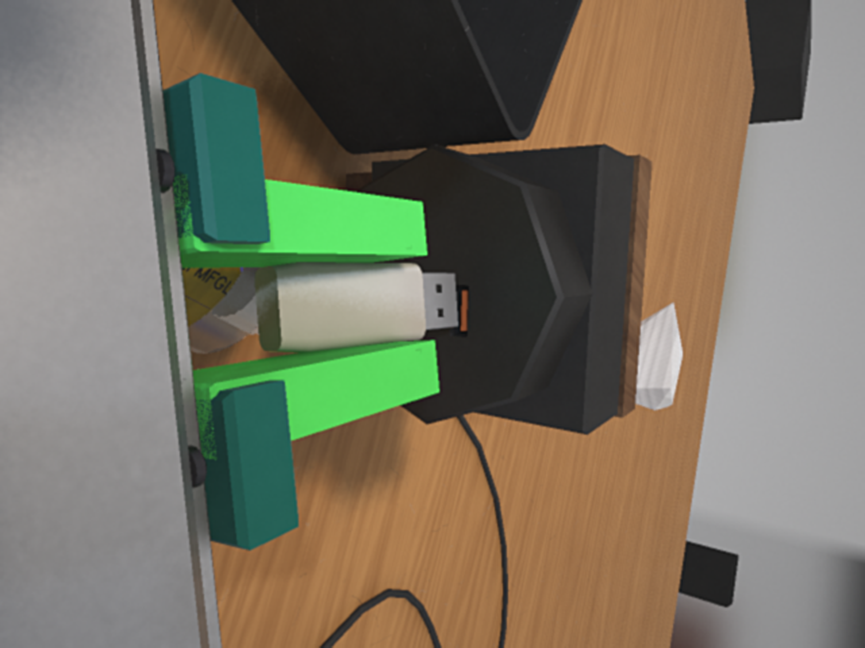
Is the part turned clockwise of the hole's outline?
No.
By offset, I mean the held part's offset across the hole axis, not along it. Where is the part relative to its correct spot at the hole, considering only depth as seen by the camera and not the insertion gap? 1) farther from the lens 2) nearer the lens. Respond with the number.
2
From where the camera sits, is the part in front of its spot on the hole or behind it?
in front
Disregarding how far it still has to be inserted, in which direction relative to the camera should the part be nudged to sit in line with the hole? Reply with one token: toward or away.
away
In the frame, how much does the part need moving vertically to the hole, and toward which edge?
2.7 mm, toward the bottom edge
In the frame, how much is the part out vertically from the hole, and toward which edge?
2.7 mm, toward the top edge
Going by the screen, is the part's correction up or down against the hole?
The correction is down on the screen.
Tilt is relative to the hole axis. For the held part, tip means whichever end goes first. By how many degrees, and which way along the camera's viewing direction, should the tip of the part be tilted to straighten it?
9.6° away from the camera
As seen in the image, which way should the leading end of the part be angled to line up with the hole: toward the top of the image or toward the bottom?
top
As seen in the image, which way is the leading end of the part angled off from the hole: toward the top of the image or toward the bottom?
bottom
